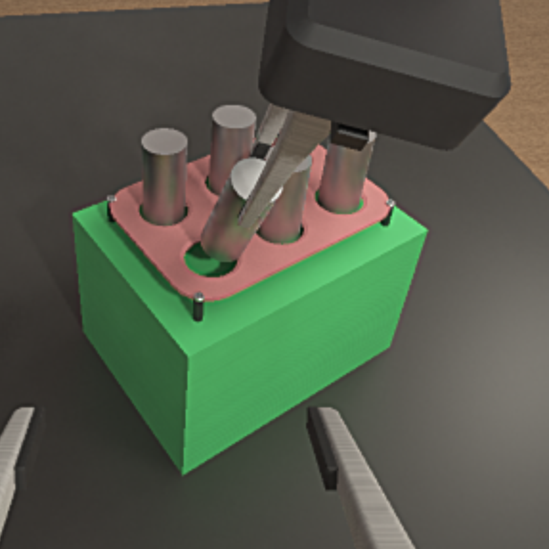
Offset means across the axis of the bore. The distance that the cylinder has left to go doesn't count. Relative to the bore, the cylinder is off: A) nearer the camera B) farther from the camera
B

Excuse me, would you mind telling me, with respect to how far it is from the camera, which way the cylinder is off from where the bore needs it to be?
Too far from the camera

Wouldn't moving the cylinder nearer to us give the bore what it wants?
Yes

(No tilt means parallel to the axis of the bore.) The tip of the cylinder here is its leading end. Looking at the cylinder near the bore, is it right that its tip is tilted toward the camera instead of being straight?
No

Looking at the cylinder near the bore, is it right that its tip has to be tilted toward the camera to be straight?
Yes

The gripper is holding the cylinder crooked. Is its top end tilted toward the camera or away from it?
toward

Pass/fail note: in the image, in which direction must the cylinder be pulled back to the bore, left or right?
Left

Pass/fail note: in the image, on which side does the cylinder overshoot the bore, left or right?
Right

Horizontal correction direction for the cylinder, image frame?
left

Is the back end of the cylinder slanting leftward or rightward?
It slants rightward.

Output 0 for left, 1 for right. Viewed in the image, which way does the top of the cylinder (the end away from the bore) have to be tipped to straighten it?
0
